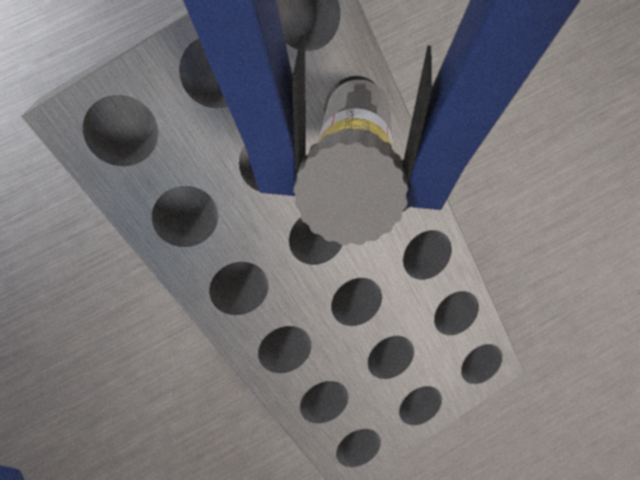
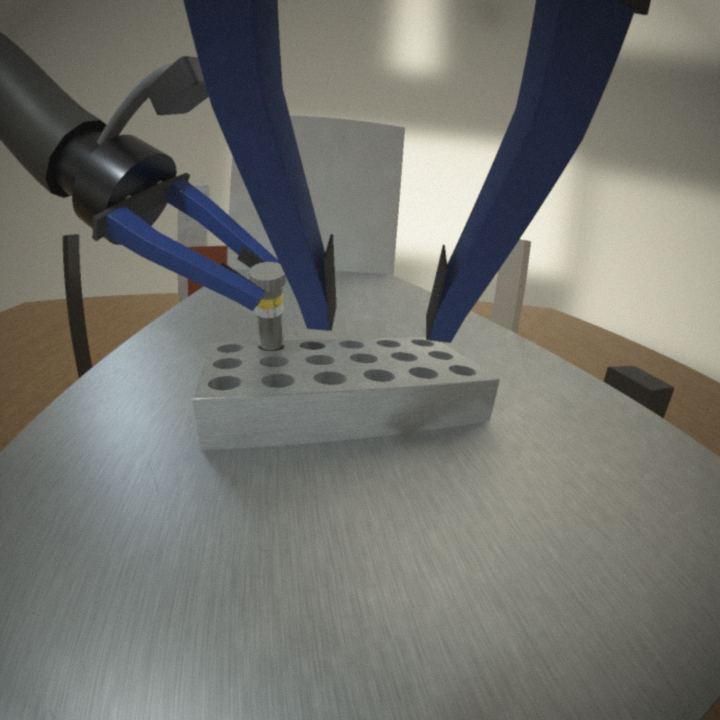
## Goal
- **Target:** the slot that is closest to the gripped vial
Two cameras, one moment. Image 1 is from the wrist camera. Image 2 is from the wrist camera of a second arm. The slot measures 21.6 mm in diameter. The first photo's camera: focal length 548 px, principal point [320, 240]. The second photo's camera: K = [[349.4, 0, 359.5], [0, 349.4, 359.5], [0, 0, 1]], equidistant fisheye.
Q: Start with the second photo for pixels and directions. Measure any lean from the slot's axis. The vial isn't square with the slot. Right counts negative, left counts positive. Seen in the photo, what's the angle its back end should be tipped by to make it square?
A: -2.8°

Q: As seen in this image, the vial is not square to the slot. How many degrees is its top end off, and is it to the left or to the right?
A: 2.8 degrees, to the left

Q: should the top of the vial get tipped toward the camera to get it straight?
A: no

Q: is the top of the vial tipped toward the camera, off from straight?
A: yes
